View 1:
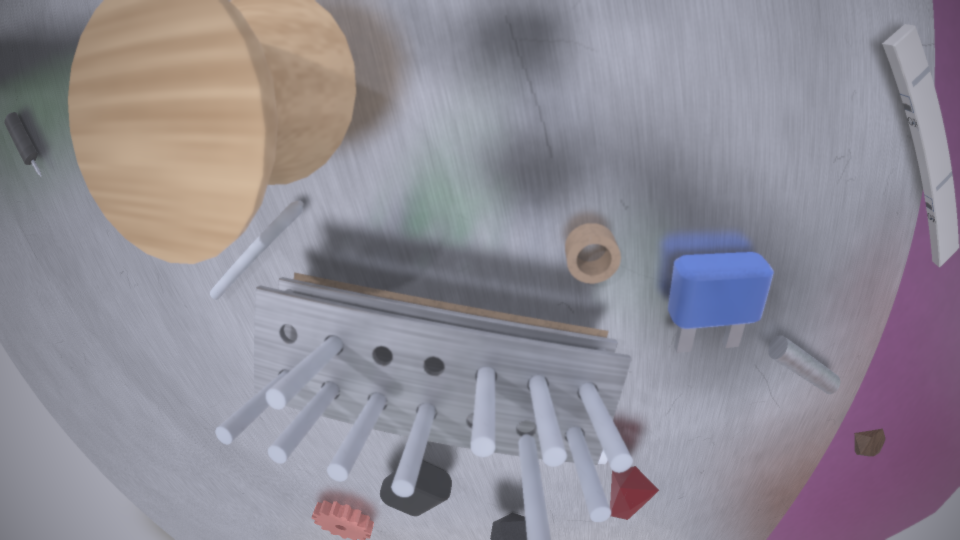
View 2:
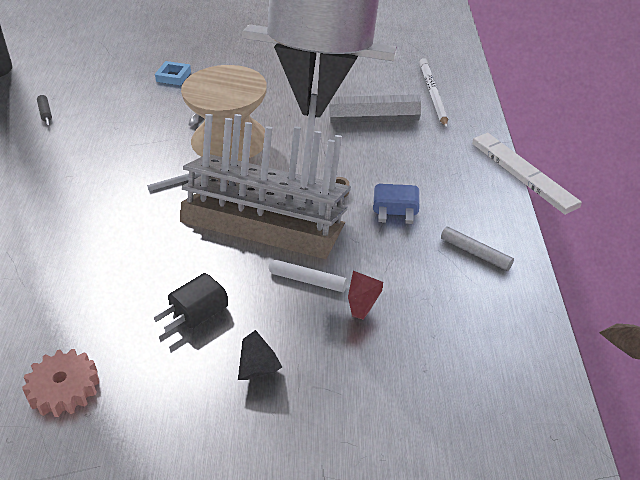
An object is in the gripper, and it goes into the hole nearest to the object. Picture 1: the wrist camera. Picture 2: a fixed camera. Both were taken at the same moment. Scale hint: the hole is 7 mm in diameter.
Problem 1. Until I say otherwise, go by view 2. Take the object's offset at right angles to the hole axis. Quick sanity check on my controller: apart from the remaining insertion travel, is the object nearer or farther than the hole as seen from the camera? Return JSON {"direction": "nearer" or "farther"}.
{"direction": "nearer"}
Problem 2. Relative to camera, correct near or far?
Far
